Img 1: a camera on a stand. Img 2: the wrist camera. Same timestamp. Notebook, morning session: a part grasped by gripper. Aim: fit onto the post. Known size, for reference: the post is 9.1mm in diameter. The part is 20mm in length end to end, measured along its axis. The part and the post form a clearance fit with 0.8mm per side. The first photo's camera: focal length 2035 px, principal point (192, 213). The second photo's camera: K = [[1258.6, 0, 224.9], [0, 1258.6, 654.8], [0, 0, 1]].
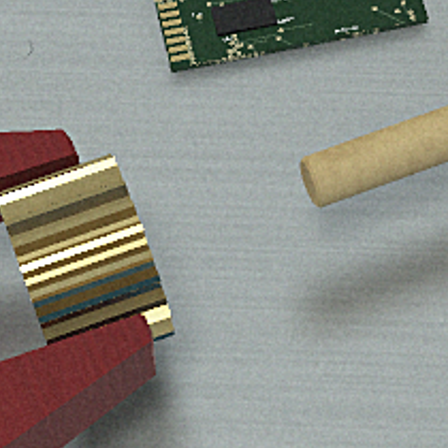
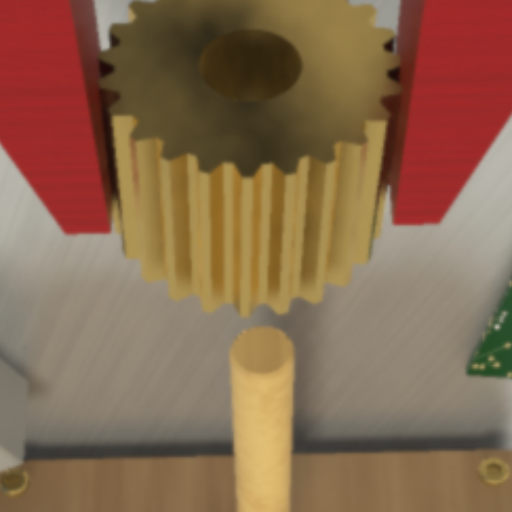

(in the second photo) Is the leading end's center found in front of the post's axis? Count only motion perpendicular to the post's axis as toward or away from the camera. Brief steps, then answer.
The second photo: leading end at (247, 211), post at (261, 350)
The first photo: leading end at (142, 244), post at (308, 183)
Let g be the gap along the axis, d the offset away from the second photo's camera, and s the offset to the right in the second photo
s ≈ -1.5 mm
In the second photo it looks 15.9 mm out along the axis: 0.6 g + 0.8 d + 0.01 s = 15.9
In the first photo it looks 29.2 mm out along the axis: 0.98 g + 0.18 d + 0.09 s = 29.2
Solving: g = 30.5 mm, d = -3.0 mm
So: Yes
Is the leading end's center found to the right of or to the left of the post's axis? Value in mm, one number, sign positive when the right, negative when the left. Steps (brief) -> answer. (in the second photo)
Leading end at (247, 211), post at (261, 350)
Gap along the axis ≈ 30.4 mm
Pushed straight on, it lands at (251, 366)
Its miss has a component of 10.8 px to the left
Scale that way ≈ 7.14 px/mm
Offset = 10.8 / 7.14 = 1.5 mm
So: -1.5
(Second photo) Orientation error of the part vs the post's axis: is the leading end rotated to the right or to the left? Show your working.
Leading end at (247, 211)
20 mm back along its center line: (250, 65)
If it were straight, that would be at (244, 72)
The difference has a component of 5.8 px to the right
At about 9.72 px/mm, that's 5.8 / 9.72 = 0.6 mm
Its rear end leans asin(0.6 / 20) = 2° that way, so its leading end points to the left
So: Left
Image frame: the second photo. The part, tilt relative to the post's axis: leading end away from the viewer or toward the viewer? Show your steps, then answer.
Leading end at (247, 211)
20 mm back along its center line: (250, 65)
If it were straight, that would be at (244, 72)
The difference has a component of 6.3 px away from the viewer
At about 7.18 px/mm, that's 6.3 / 7.18 = 0.9 mm
Its rear end leans asin(0.9 / 20) = 3° that way, so its leading end points toward the viewer
So: Toward
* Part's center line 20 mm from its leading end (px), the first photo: (27, 284)
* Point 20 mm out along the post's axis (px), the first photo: (198, 223)
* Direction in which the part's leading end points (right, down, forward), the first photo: [0.94, -0.33, 0.09]
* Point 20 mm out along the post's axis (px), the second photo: (261, 252)
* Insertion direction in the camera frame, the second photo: [0.03, 0.39, 0.92]
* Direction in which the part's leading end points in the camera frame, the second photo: [0.00, 0.43, 0.90]
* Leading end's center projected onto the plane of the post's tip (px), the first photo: (312, 183)
